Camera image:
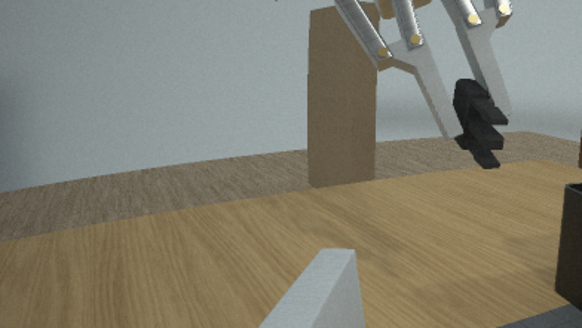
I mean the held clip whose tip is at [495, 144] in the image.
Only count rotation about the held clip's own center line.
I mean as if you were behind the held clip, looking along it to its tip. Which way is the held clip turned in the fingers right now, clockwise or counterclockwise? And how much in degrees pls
24° counterclockwise
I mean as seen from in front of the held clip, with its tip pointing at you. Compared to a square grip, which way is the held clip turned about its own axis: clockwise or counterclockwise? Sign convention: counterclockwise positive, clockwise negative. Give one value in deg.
-24
